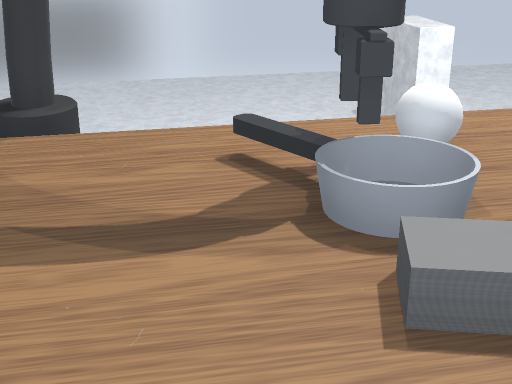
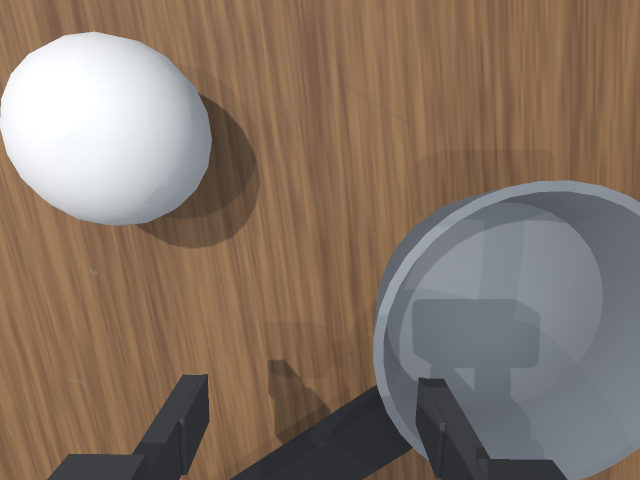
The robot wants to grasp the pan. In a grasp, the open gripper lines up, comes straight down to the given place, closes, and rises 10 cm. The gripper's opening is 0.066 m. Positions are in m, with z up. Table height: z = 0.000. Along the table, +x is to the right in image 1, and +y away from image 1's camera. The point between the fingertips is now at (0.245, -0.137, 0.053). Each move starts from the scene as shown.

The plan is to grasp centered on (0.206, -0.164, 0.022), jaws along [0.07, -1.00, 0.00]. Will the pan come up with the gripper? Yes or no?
No

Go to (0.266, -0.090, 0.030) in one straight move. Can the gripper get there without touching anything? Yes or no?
Yes

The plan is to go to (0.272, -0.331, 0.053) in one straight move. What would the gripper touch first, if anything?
Nothing
